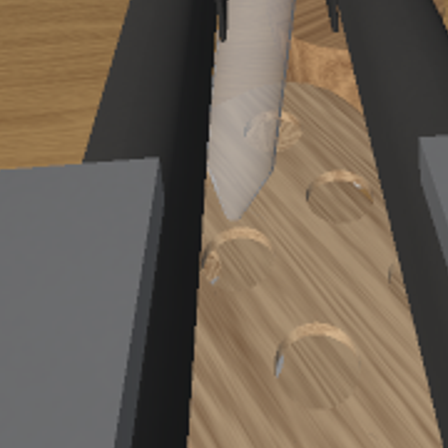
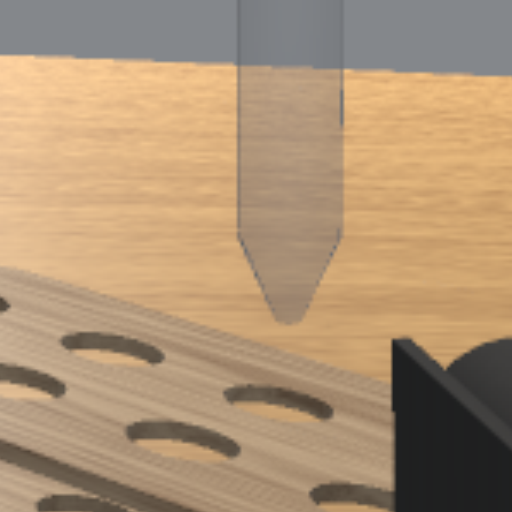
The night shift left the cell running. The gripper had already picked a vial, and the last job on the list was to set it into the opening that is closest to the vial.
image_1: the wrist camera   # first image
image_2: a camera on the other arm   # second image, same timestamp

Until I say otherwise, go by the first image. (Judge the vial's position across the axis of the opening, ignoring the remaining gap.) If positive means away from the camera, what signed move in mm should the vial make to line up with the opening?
+1 mm
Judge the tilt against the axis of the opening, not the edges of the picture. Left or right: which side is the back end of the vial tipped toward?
Right
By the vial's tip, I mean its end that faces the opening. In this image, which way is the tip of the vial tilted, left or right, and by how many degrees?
Left, 11 degrees
